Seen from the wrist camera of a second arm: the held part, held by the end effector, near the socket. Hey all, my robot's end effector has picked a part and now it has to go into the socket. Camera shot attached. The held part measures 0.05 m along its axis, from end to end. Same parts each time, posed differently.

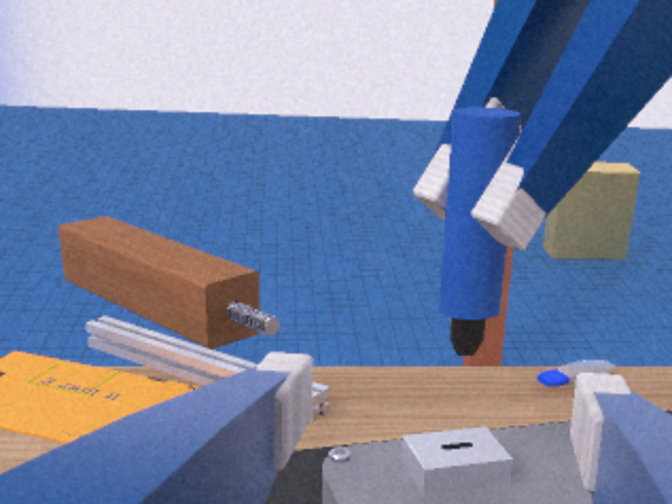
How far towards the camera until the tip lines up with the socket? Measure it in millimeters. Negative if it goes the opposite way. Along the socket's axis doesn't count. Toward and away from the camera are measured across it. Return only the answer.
-3.7

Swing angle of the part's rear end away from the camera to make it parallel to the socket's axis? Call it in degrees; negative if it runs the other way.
0

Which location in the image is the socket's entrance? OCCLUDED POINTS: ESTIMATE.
(457, 446)

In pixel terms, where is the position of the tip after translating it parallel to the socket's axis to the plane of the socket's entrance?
(456, 453)

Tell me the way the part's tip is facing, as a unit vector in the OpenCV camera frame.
[-0.06, 0.87, 0.48]

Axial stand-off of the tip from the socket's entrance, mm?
24.7 mm

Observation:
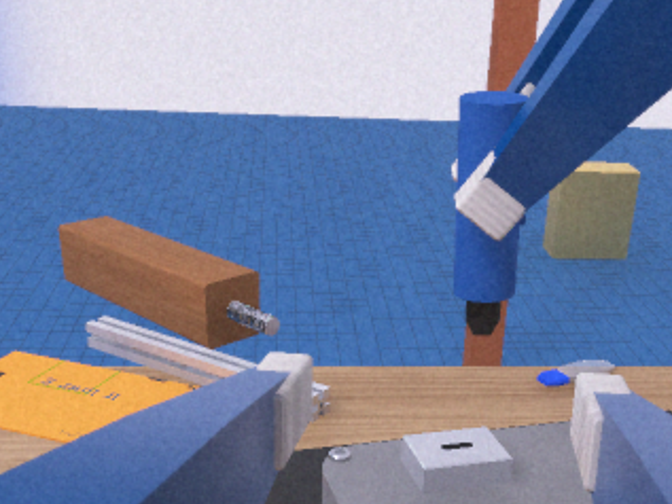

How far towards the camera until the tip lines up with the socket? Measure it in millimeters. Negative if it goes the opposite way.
+1.6

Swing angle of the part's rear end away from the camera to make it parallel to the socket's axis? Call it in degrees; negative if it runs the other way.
+5

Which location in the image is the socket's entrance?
(457, 446)

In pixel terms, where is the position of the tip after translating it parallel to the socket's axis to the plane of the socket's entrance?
(471, 444)

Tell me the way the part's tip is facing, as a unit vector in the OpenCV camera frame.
[-0.01, 0.83, 0.56]

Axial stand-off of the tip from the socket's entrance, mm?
27.6 mm

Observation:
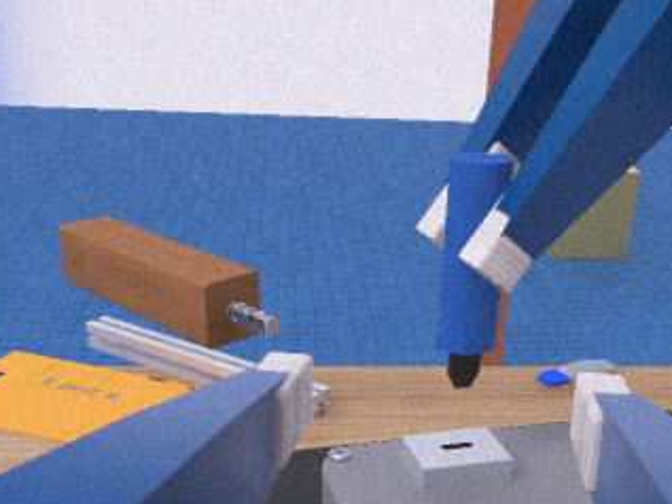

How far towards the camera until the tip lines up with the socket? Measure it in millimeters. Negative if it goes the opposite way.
0.0

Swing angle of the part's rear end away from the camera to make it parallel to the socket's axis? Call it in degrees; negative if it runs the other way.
0

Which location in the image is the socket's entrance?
(457, 446)

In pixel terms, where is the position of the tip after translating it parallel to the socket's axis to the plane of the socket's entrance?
(456, 446)

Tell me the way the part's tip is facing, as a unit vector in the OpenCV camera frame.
[-0.06, 0.87, 0.48]

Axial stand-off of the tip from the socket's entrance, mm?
15.2 mm

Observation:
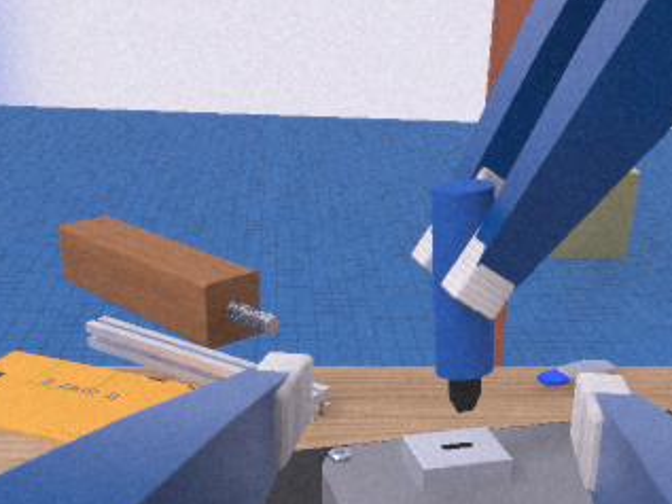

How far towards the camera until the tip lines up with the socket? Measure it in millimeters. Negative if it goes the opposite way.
-1.9

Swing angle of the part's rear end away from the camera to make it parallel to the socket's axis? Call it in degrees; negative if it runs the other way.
+1

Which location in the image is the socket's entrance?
(457, 446)

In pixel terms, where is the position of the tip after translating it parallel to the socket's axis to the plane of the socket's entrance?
(461, 450)

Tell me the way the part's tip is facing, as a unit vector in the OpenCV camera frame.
[0.03, 0.87, 0.49]

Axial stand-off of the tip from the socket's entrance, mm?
10.3 mm

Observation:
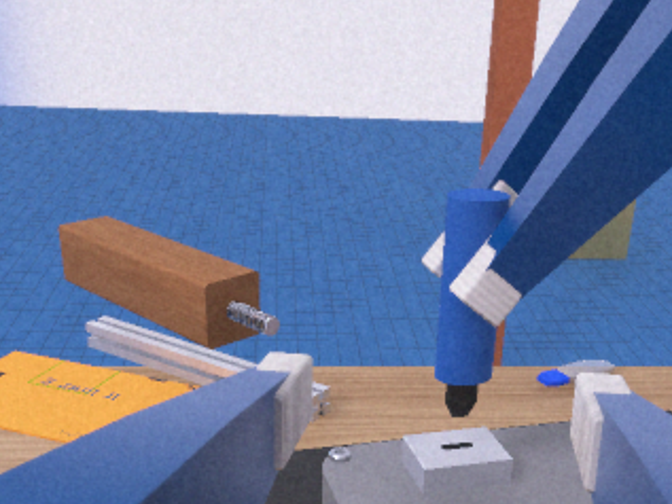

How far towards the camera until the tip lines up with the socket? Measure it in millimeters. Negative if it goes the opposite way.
0.0

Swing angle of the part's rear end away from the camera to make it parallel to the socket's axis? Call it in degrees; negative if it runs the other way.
0

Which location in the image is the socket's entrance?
(457, 446)

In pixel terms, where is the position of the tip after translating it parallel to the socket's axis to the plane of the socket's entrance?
(457, 446)

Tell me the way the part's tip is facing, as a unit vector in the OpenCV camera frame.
[-0.06, 0.87, 0.48]

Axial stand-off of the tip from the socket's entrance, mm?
7.9 mm

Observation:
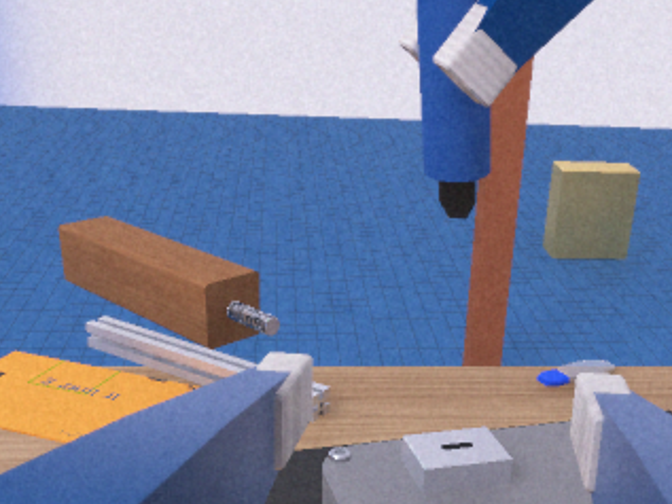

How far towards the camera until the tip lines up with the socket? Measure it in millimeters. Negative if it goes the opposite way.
-1.3

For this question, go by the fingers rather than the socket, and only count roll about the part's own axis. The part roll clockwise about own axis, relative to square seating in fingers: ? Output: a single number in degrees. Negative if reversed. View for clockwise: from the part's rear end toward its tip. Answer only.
+29

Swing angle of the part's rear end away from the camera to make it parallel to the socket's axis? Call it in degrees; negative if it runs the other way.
+13

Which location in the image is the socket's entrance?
(457, 446)

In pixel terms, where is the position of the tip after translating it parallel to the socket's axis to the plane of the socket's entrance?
(439, 447)

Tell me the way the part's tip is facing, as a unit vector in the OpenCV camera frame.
[0.05, 0.75, 0.65]

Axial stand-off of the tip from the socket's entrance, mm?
53.8 mm

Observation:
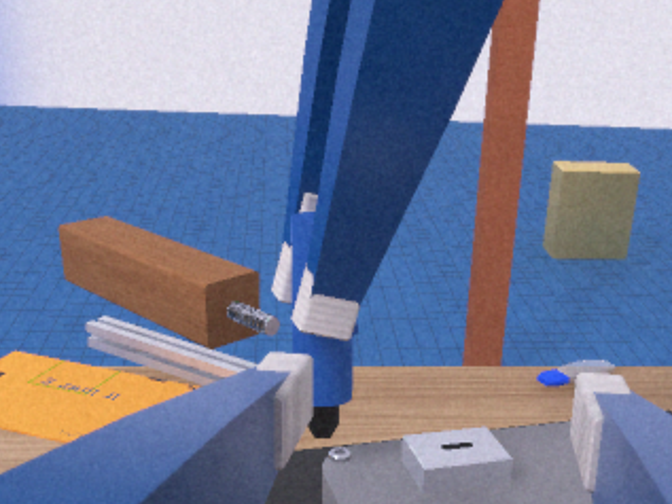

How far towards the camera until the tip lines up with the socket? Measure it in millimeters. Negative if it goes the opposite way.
-2.1

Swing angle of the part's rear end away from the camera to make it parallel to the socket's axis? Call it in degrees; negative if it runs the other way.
-1

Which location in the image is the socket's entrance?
(457, 446)

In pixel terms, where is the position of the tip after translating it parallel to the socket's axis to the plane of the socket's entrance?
(322, 443)

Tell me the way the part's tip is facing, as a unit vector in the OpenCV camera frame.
[-0.05, 0.88, 0.47]

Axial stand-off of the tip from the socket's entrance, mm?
1.8 mm
